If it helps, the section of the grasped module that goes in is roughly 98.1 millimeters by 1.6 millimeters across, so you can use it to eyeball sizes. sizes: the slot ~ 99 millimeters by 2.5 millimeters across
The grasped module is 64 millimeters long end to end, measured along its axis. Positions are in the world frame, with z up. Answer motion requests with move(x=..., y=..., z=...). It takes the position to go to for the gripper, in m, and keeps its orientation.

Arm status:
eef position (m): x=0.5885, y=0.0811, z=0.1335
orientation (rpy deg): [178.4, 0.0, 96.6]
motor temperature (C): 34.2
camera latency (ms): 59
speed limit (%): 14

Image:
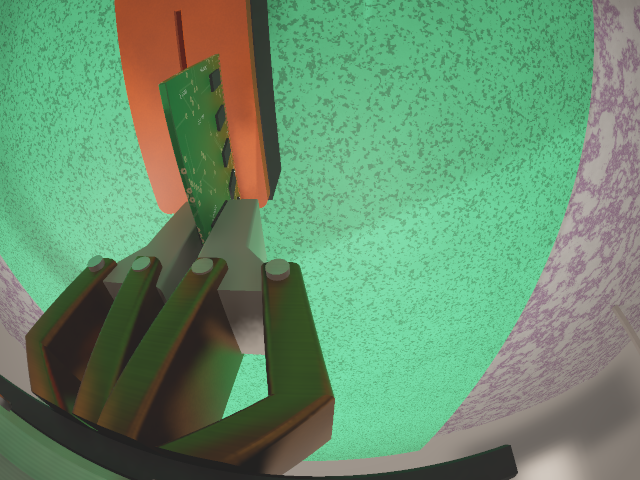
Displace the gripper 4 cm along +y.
move(x=0.5885, y=0.1211, z=0.1335)

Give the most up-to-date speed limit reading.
14%
